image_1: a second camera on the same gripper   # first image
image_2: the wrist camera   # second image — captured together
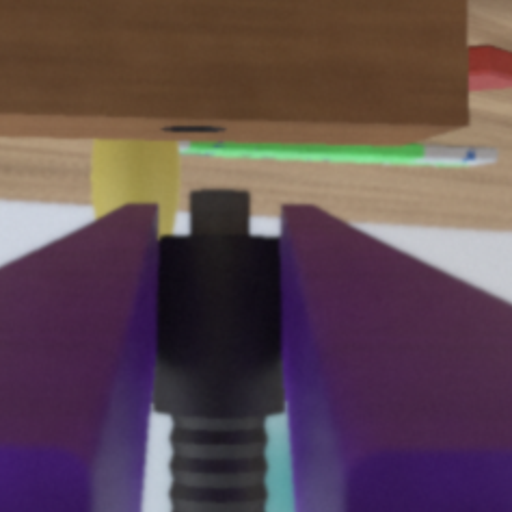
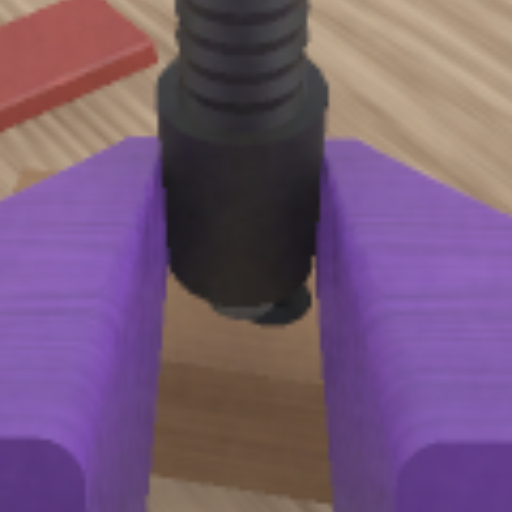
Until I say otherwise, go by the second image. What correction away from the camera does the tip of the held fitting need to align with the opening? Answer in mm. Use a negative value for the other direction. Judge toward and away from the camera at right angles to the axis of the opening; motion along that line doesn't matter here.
7.4

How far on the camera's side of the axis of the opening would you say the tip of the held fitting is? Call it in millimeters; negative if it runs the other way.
7.4

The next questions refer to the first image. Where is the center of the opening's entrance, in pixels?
(193, 129)

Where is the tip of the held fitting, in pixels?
(219, 190)

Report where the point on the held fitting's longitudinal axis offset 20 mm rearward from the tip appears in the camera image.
(219, 367)

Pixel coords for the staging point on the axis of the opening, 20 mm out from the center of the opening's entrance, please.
(192, 295)

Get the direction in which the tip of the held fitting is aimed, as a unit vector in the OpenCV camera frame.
[0.01, -0.99, 0.11]

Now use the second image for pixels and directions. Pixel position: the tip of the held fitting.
(241, 294)

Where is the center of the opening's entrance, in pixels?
(272, 298)

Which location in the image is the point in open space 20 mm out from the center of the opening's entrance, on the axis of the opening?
(275, 148)

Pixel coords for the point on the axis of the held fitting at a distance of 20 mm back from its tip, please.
(241, 133)

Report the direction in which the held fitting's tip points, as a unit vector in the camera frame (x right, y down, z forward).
[0.01, 0.81, 0.59]

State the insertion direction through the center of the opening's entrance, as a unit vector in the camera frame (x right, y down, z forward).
[0.01, 0.81, 0.59]

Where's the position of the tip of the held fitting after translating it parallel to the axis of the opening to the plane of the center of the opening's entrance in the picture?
(240, 351)

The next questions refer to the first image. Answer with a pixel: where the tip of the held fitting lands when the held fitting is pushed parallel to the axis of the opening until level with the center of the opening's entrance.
(220, 122)

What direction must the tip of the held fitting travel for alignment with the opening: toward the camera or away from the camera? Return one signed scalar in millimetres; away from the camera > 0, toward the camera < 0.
7.4

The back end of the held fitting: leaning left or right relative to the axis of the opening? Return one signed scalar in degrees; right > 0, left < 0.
0.0
